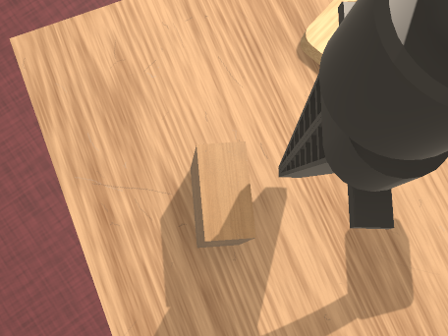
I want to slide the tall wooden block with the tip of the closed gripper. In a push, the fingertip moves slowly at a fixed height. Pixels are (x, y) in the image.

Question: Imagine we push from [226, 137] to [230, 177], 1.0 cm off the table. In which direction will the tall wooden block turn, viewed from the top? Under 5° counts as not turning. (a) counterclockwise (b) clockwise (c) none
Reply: b
